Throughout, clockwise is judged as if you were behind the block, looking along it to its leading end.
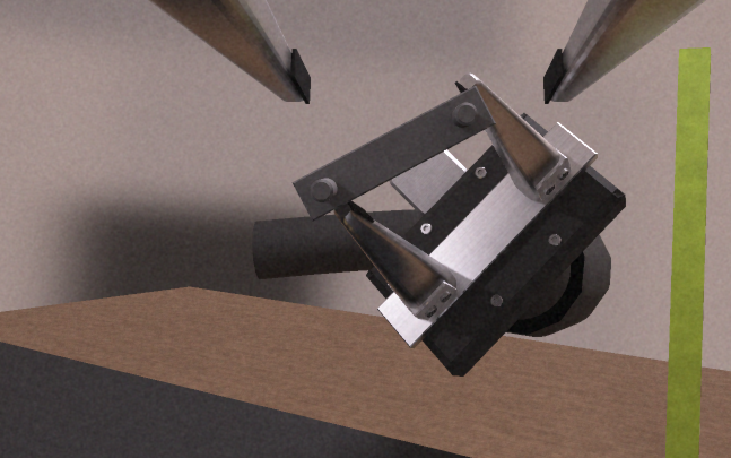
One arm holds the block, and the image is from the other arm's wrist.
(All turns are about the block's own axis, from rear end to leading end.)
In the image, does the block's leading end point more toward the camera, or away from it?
Toward

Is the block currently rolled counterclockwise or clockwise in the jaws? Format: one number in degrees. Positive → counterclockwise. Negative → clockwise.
17.6
